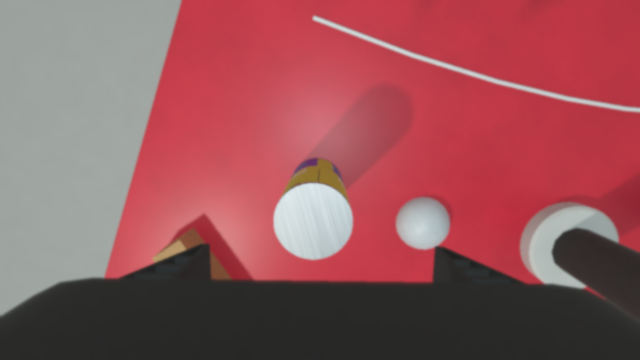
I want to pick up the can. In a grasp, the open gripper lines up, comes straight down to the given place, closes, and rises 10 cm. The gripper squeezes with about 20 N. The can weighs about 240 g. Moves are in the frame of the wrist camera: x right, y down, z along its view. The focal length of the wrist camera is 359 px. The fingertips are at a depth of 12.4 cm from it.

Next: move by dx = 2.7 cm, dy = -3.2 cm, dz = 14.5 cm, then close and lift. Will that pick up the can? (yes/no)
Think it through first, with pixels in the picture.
Open fingertips: [305, 175] and [408, 176]
Their height above the table: 10.0 cm
Way in: a finger hits the can at [303, 194].
Answer: no

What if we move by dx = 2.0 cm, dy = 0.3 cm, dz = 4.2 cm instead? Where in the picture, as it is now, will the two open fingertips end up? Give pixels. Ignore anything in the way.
[281, 249] and [447, 251]

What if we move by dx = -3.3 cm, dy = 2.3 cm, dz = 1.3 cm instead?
[134, 316] and [335, 319]

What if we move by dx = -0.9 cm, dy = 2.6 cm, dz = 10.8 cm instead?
[247, 264] and [366, 266]

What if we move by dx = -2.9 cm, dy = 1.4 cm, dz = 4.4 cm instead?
[177, 271] and [341, 273]

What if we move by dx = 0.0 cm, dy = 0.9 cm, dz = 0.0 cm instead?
[210, 289] and [433, 292]

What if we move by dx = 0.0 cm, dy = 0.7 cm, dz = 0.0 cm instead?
[210, 283] and [433, 286]
